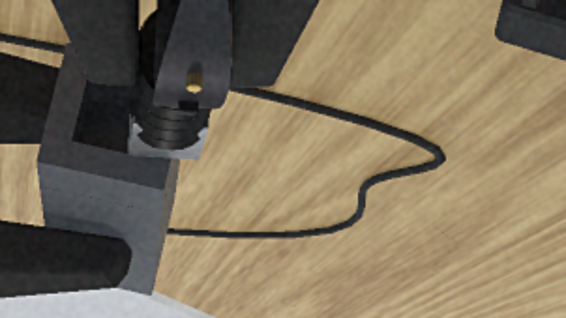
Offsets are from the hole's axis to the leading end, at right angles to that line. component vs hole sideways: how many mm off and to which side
6.0 mm, right
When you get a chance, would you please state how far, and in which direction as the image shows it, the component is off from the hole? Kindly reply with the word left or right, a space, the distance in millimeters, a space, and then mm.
right 6.0 mm
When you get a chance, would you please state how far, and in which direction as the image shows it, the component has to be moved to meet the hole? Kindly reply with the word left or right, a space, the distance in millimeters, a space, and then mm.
left 6.0 mm
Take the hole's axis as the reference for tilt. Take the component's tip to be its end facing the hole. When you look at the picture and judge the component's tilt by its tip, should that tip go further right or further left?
The tip should go further right.
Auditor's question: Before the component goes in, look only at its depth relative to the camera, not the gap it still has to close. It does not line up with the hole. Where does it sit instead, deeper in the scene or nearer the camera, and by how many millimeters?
Nearer the camera, 1.0 mm
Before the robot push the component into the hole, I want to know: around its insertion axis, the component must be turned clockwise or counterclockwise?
Clockwise
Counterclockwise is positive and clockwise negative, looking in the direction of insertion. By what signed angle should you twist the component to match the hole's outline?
-11°
